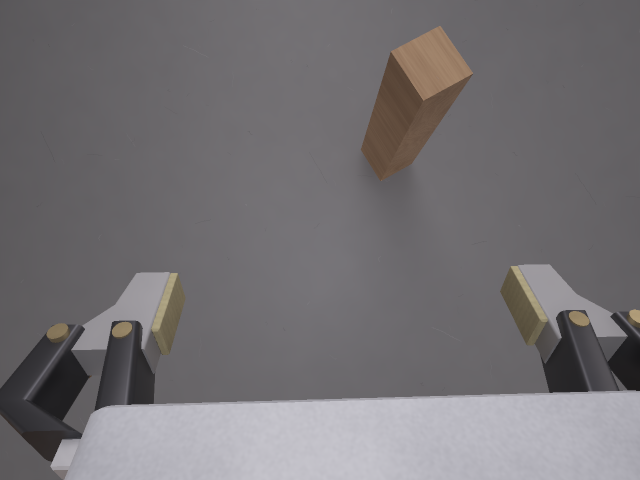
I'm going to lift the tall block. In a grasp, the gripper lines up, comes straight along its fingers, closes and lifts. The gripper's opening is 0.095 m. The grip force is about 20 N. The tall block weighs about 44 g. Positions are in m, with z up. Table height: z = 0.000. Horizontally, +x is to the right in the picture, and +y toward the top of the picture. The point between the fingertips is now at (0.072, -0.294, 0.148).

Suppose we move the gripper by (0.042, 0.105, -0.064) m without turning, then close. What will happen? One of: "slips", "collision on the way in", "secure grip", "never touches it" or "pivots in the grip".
secure grip

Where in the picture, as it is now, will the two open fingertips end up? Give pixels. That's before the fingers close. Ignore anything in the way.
(320, 79) and (511, 77)

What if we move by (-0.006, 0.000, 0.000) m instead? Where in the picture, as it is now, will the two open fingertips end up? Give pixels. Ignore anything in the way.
(162, 285) and (484, 278)

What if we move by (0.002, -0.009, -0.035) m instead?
(215, 314) and (468, 308)

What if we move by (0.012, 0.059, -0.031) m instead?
(245, 138) and (485, 134)
